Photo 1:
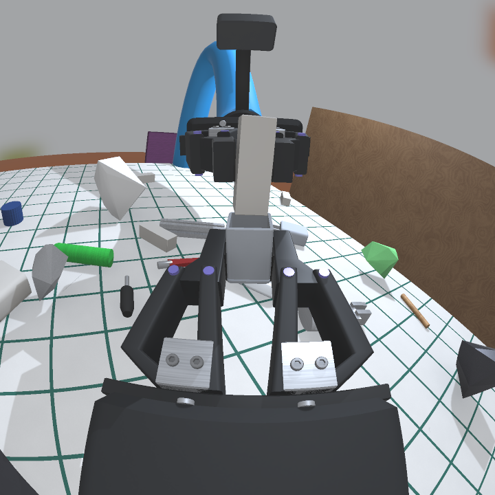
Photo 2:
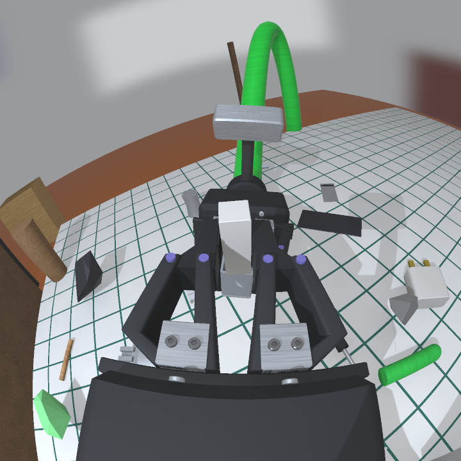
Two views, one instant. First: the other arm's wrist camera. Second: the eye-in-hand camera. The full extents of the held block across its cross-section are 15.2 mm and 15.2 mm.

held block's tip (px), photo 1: (249,210)
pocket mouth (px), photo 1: (249,219)
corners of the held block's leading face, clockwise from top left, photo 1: (232,205), (261,206), (267,216), (235,215)
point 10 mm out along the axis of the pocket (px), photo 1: (250,199)
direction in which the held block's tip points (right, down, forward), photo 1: [-0.07, 0.90, 0.42]
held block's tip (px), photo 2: (238,264)
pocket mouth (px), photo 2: (238,260)
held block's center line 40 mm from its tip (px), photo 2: (234,218)
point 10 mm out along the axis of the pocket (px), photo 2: (238,250)
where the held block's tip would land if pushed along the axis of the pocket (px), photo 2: (238,267)
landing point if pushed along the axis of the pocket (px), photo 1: (249,215)

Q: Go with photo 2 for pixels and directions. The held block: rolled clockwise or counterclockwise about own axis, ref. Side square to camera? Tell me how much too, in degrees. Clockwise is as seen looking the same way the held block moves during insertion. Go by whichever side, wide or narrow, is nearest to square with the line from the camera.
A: 0°

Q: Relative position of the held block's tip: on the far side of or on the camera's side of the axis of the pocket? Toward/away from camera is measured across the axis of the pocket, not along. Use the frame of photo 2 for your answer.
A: camera's side

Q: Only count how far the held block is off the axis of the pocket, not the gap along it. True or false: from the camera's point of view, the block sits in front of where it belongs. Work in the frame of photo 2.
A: True

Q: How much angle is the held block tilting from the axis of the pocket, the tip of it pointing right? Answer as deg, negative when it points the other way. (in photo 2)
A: 4

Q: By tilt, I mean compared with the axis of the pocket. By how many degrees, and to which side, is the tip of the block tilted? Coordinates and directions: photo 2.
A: 4° to the right

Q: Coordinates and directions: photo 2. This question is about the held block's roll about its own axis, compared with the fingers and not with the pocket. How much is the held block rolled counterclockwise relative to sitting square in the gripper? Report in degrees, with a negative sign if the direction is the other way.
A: 4

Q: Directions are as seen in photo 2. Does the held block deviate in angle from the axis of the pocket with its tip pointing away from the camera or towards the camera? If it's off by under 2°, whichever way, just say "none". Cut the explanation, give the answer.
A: away

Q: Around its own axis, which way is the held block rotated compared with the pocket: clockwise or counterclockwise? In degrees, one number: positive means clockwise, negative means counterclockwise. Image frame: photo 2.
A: -8

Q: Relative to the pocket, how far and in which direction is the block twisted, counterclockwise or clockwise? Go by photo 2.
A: It's twisted 8° counterclockwise.

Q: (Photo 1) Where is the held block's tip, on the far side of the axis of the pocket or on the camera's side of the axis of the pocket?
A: far side

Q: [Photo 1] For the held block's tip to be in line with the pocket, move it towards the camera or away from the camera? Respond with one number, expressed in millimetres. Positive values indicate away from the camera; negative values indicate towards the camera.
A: -5.7

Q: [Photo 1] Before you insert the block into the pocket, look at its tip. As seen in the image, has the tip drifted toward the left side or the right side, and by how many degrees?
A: The left side, 3 degrees

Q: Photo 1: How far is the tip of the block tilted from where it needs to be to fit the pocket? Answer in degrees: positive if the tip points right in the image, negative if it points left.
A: -3°
